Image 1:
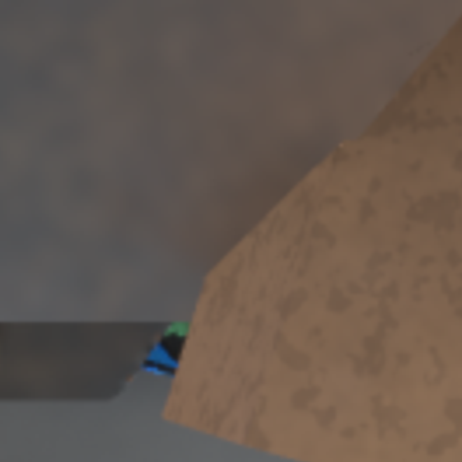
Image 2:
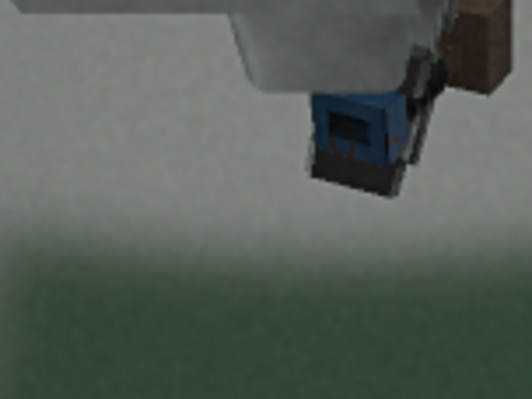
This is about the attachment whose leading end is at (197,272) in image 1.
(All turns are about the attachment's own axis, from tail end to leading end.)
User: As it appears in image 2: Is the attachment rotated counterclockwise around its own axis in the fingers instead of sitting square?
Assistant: yes

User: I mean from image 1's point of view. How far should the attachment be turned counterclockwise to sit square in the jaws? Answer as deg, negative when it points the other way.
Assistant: 15.7

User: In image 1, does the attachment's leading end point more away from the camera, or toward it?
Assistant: away
